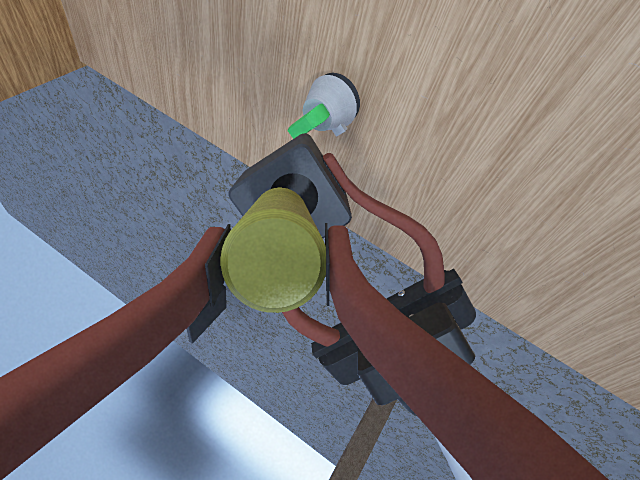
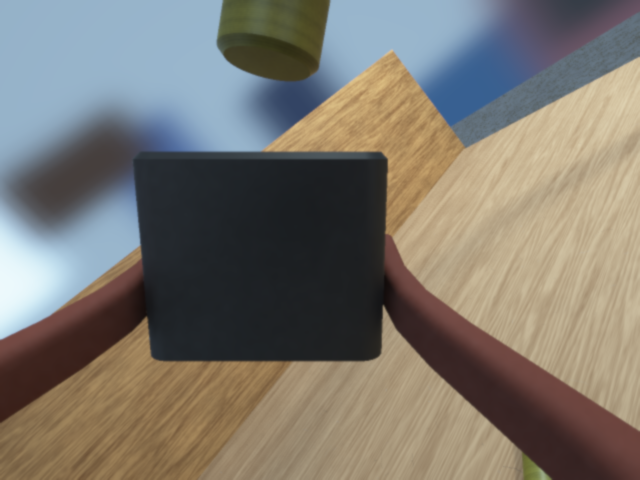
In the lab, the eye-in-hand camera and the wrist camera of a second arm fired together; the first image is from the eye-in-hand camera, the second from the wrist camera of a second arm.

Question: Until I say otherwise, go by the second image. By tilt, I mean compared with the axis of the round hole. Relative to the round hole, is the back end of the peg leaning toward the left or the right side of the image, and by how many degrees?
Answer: Toward the right side, 11 degrees

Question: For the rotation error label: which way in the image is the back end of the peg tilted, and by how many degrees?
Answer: Right, 11°

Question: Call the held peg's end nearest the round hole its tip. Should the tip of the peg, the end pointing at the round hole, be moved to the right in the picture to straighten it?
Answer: Yes

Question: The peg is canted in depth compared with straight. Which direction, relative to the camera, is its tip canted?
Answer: Toward the camera

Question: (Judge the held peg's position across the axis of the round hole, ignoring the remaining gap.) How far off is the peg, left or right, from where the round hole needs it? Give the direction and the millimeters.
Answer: 4.9 mm left

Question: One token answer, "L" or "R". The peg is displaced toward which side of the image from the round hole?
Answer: L

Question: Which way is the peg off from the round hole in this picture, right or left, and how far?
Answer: Left, 4.9 mm

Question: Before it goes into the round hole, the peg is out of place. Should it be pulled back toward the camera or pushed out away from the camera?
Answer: Pulled back

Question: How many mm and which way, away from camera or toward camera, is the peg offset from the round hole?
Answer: 1.4 mm away from the camera.
